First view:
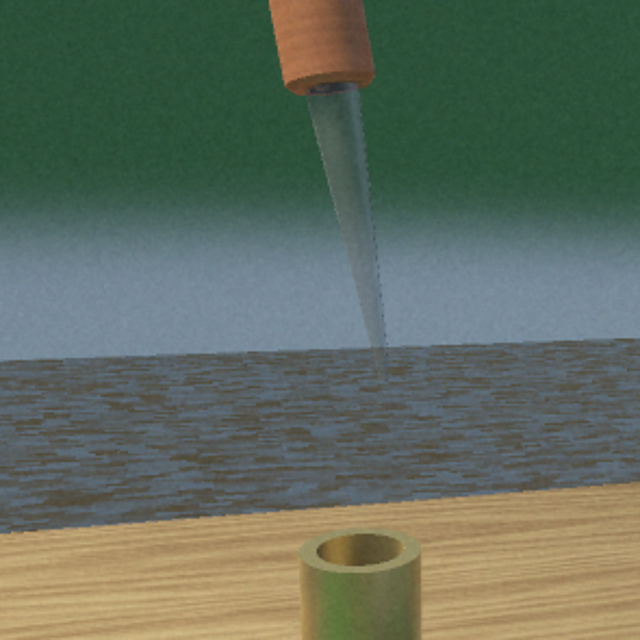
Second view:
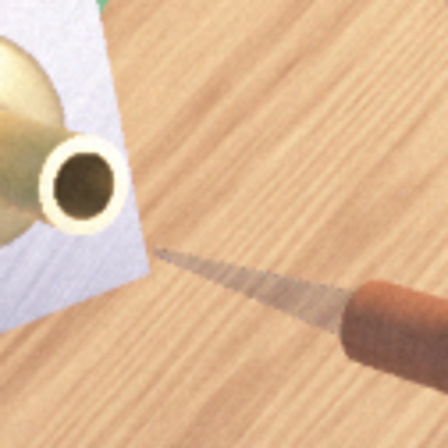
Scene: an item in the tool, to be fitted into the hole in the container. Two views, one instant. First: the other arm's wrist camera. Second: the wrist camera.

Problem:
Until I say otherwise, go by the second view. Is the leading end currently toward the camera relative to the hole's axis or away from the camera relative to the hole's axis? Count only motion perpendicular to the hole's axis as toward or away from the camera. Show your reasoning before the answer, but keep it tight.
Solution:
The second view: leading end at [155, 251], hole at [84, 186]
The first view: leading end at [385, 380], hole at [360, 549]
Let g be the gap along the axis, d the offset away from the second view's camera, and s the offset downward in the second view
s ≈ 6.2 mm
In the second view it looks 13.6 mm out along the axis: 0.52 g + 0.85 d - 0.02 s = 13.6
In the first view it looks 23.4 mm out along the axis: 0.93 g + 0.3 d + 0.22 s = 23.4
Solving: g = 23.0 mm, d = 2.1 mm
Answer: Away
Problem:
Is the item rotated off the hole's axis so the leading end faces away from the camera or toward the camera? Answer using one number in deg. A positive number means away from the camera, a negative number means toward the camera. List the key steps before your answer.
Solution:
If it were straight, the item would be seen about 35° from end-on
It's seen about 49° from end-on
Its rear end leans 49 - 35 = 14° away from the camera, so its leading end points toward the camera
Answer: -14
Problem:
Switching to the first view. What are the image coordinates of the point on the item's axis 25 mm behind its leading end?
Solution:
[352, 201]
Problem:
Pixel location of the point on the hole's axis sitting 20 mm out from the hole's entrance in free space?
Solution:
[358, 411]
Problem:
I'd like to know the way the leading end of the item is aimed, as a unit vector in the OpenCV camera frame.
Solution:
[0.16, 0.98, 0.12]
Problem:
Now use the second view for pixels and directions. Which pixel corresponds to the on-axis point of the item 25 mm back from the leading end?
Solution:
[277, 291]
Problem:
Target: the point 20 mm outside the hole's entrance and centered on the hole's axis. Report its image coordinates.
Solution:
[147, 207]
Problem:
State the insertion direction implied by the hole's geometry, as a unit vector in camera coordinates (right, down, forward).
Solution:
[-0.61, -0.26, 0.75]
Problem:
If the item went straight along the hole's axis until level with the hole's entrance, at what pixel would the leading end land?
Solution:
[82, 224]
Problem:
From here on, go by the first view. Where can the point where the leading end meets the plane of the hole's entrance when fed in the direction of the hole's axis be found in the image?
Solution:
[387, 534]
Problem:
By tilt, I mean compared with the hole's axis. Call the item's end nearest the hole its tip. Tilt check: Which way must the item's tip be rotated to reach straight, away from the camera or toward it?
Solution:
The tip must be rotated 10° away from the camera.
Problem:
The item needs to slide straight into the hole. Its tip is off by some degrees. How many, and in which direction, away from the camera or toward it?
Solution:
10 degrees, toward the camera.
